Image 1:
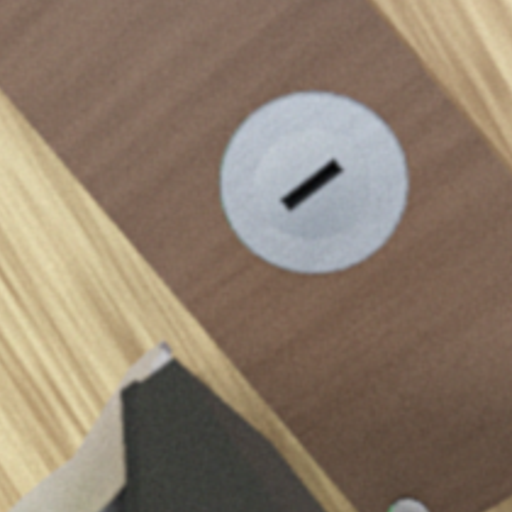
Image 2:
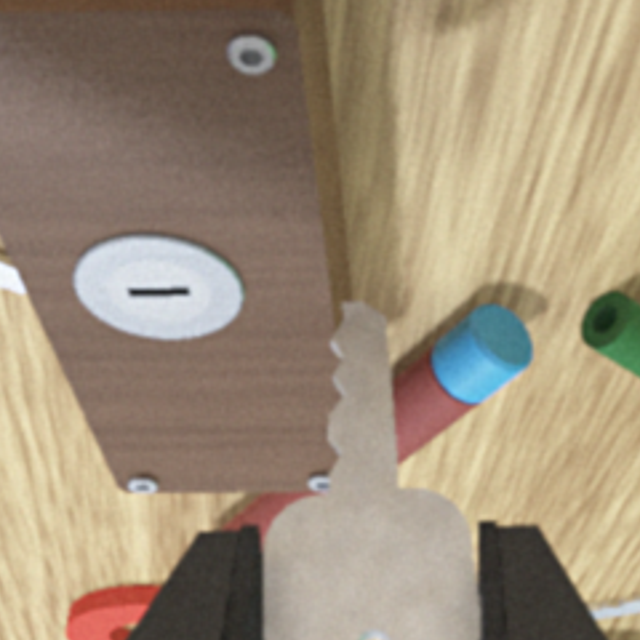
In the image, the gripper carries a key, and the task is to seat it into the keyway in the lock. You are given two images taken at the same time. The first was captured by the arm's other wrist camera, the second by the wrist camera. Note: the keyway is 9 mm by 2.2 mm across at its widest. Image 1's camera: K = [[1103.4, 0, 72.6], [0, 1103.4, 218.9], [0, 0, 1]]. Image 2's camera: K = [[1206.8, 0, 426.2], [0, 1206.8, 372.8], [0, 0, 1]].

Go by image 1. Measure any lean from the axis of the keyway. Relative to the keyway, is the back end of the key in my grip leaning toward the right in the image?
No
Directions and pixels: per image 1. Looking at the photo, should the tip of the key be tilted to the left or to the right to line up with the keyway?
To the left.
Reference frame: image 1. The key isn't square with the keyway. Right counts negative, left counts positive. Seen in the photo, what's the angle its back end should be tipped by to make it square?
-2°
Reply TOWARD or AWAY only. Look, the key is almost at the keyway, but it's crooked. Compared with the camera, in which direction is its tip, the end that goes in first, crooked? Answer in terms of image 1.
TOWARD
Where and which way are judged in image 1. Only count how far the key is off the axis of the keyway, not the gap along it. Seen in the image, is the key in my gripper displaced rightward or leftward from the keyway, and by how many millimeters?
Leftward, 10.7 mm
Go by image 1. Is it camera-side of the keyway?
No.
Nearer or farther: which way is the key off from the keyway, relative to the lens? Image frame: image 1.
Farther
